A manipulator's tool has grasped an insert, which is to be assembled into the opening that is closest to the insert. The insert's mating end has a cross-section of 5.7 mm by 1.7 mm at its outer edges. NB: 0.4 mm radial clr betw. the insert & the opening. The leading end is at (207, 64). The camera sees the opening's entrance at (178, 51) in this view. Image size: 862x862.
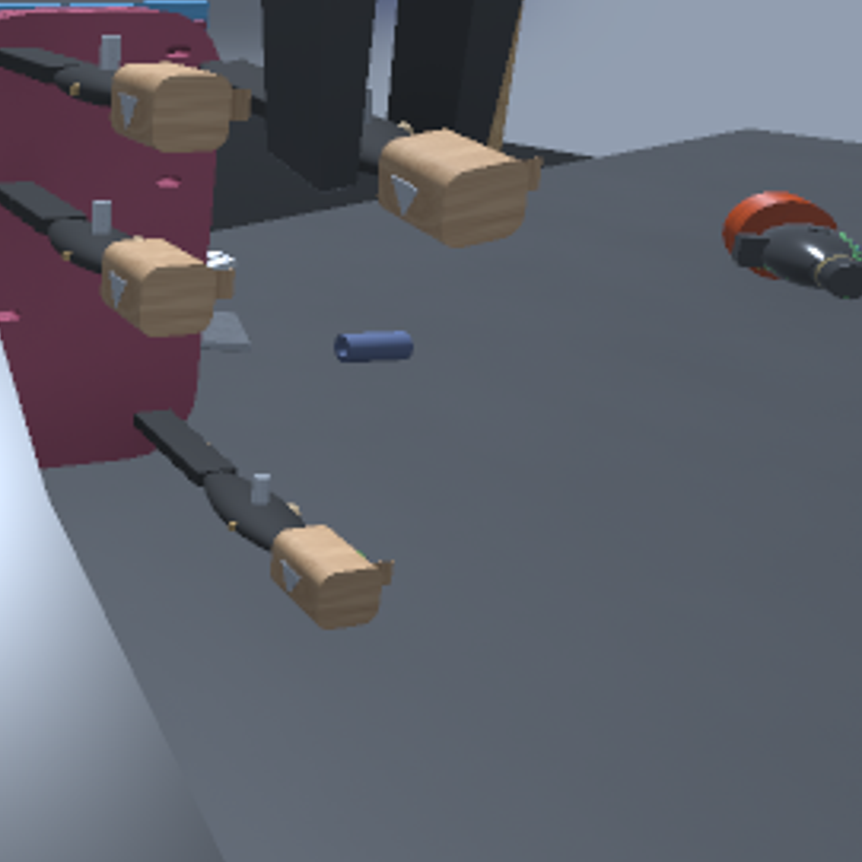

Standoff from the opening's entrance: 2.0 cm
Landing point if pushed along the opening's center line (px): (166, 54)
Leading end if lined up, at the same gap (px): (220, 60)
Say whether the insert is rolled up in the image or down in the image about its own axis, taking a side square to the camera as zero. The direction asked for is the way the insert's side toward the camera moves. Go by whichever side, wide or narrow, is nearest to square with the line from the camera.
Down
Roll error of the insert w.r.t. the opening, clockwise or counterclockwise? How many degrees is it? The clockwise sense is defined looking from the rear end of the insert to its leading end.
Hard to tell from this view: probably between 1 deg counterclockwise and 36 deg counterclockwise. I'd look again from closer, or from another side.
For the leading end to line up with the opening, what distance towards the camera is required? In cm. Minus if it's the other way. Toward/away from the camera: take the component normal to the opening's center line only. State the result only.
-0.3
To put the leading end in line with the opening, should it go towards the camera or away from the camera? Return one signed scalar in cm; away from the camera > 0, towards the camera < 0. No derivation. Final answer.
+0.3
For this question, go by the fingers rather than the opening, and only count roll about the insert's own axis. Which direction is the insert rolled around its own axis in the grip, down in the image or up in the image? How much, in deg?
Can't tell exactly from this view: somewhere between 31 deg up and 5 deg down. I'd look again from closer, or from another side.
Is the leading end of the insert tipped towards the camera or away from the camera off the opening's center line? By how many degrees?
1 deg away
